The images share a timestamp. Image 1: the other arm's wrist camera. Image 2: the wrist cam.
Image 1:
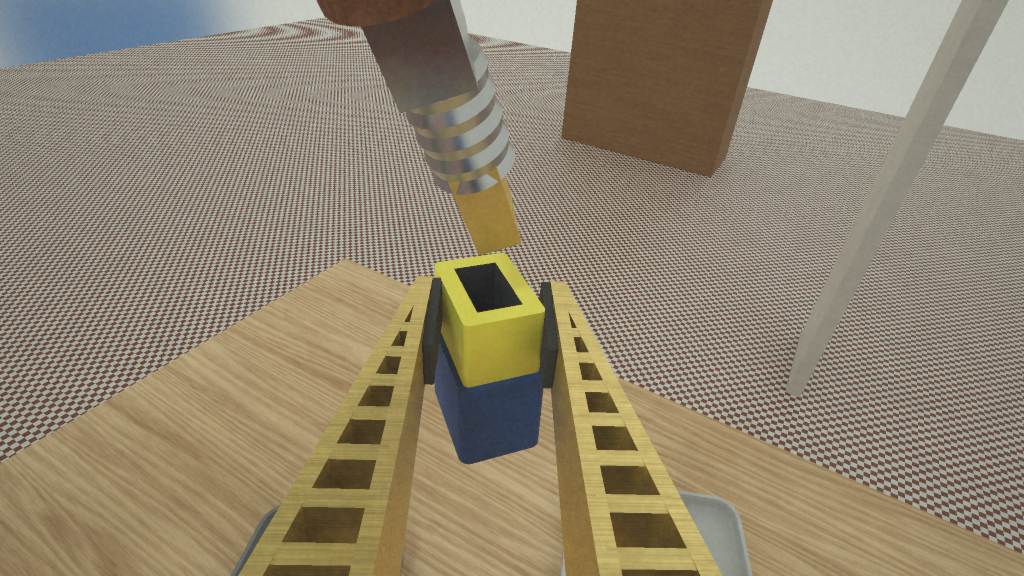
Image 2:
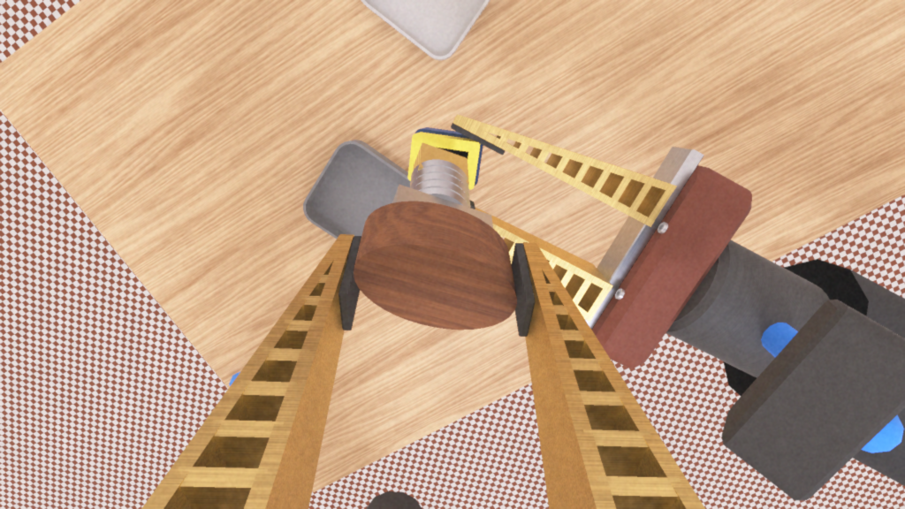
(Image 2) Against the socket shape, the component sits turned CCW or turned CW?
CW
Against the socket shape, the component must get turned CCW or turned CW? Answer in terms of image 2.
CCW
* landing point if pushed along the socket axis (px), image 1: [494, 284]
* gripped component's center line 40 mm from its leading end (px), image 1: [436, 61]
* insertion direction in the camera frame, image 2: [0.06, -0.28, 0.96]
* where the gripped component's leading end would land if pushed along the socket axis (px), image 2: [443, 157]
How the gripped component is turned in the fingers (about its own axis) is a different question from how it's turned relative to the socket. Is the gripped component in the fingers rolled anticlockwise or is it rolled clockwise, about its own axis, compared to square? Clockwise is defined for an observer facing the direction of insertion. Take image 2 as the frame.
clockwise
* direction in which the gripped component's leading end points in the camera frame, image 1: [0.25, 0.66, 0.71]
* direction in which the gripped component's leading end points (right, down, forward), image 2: [-0.01, -0.61, 0.79]
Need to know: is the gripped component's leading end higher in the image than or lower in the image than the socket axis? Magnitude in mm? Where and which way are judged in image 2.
higher, 2.0 mm
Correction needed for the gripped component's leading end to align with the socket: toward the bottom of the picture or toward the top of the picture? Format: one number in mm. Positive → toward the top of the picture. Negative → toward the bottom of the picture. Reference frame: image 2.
-2.0
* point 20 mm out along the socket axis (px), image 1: [488, 212]
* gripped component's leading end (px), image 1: [496, 224]
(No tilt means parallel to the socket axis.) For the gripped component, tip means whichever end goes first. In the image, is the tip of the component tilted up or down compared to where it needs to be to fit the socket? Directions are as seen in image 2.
up
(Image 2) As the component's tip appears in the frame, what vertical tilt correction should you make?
Tip tilted down
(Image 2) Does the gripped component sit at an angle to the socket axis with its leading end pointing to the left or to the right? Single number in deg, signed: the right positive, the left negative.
-3.7
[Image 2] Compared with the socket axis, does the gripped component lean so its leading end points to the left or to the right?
left
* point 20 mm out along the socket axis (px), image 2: [439, 166]
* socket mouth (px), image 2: [443, 161]
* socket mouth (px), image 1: [486, 285]
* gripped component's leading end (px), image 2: [440, 160]
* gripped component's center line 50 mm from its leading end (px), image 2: [438, 233]
